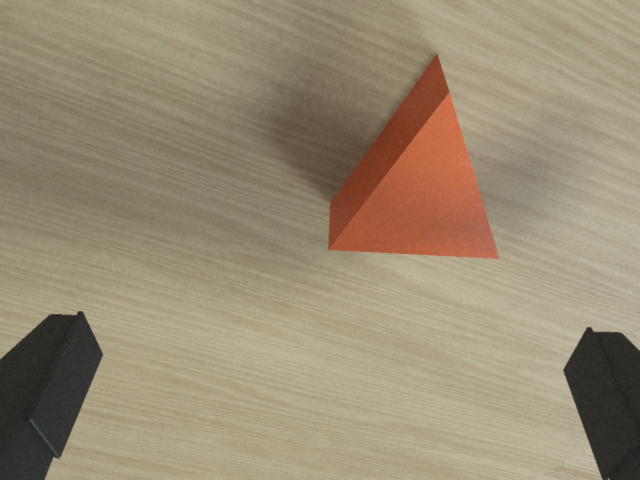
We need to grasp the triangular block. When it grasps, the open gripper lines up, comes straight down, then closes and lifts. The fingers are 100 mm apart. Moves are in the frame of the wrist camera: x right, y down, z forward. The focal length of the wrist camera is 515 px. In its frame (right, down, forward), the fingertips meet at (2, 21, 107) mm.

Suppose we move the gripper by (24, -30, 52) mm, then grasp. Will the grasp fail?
No
